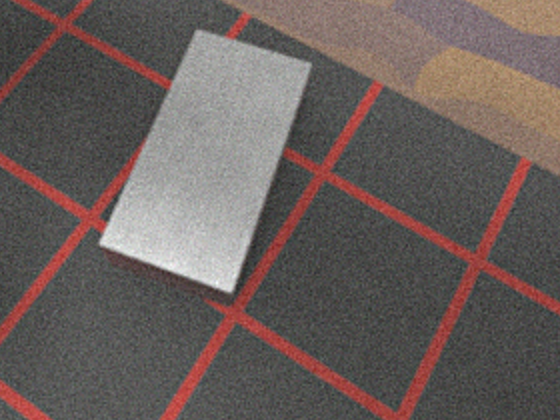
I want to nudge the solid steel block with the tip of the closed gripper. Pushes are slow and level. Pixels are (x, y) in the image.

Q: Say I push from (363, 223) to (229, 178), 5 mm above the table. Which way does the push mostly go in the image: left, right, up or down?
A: left

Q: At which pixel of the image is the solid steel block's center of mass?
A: (212, 162)

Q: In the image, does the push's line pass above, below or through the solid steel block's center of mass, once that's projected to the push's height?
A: Through it

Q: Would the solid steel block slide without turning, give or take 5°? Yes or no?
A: Yes
